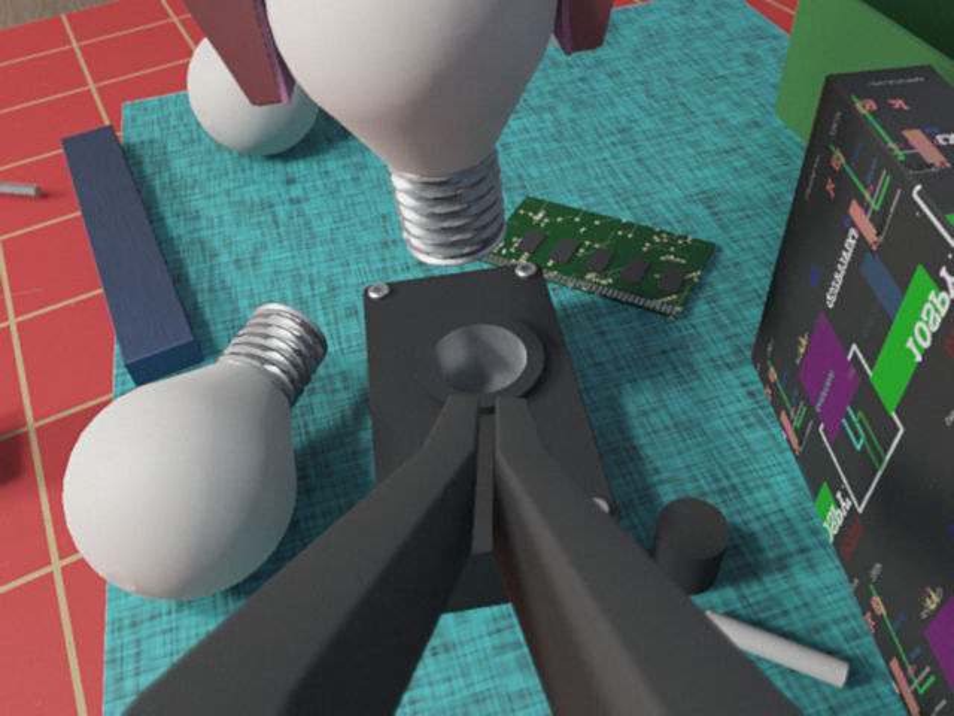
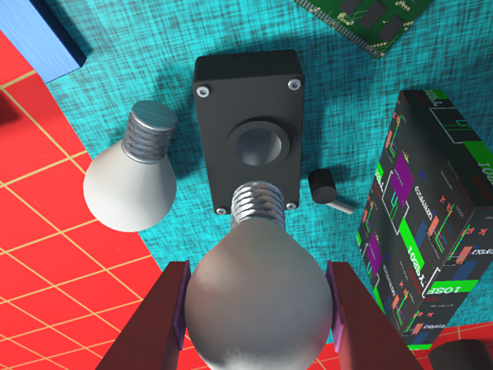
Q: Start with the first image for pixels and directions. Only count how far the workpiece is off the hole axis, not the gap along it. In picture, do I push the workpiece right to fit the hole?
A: Yes

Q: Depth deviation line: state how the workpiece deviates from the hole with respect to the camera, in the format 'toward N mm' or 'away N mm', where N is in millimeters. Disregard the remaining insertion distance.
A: away 1.3 mm

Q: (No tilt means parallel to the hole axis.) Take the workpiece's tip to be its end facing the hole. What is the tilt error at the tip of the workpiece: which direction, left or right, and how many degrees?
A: Right, 4°

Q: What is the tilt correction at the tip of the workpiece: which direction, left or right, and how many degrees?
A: Left, 4°

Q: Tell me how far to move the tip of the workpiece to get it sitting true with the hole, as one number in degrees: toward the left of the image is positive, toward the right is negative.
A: 4°
